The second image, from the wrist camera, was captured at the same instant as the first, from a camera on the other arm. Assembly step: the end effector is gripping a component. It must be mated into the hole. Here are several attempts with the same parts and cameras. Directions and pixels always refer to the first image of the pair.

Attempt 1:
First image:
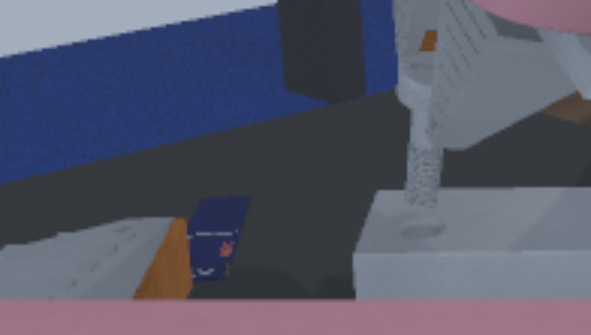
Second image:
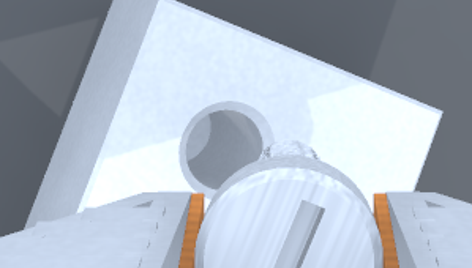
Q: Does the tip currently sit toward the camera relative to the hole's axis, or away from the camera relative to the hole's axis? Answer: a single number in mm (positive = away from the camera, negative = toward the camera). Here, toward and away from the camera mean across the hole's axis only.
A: +6.0
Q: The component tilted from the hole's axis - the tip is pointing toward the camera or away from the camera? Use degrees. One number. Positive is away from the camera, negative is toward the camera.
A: +21

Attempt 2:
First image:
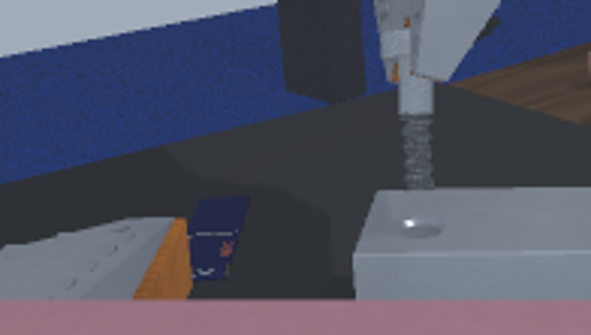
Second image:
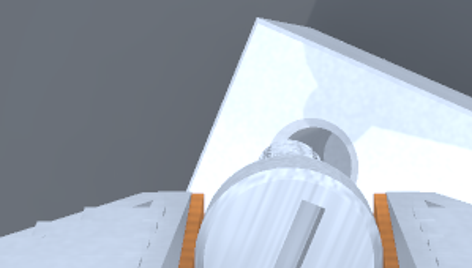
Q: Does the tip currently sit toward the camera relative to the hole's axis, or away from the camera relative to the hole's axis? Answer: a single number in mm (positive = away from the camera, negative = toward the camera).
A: 0.0
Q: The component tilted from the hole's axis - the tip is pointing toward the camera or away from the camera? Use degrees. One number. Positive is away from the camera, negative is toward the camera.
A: -19

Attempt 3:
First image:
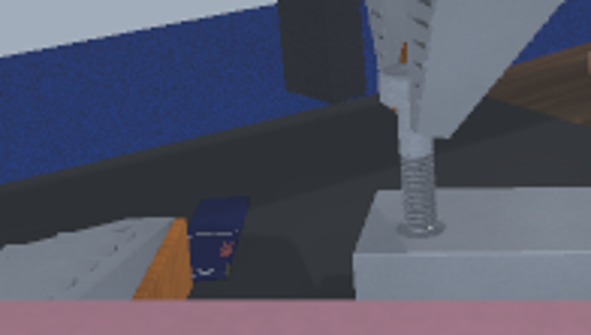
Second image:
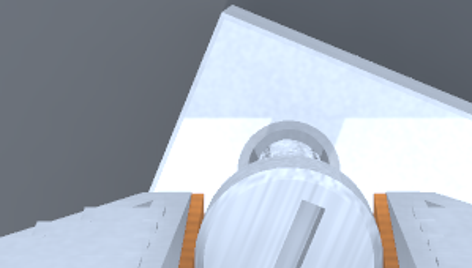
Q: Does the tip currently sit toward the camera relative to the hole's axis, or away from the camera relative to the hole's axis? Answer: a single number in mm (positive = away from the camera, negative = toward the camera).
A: 0.0
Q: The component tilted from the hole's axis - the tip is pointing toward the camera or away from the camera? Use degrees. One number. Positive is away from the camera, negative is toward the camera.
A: 0

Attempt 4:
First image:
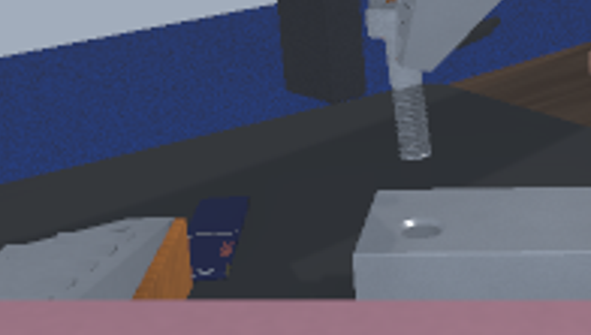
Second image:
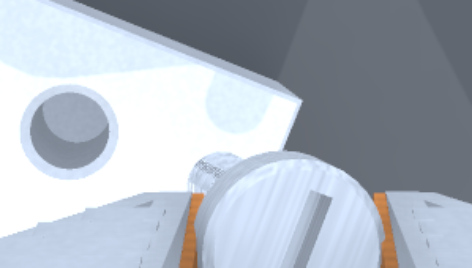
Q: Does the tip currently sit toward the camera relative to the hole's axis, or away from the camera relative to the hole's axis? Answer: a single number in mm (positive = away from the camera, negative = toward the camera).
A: +18.0
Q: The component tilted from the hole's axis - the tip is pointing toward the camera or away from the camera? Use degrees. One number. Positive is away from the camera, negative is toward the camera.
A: -4
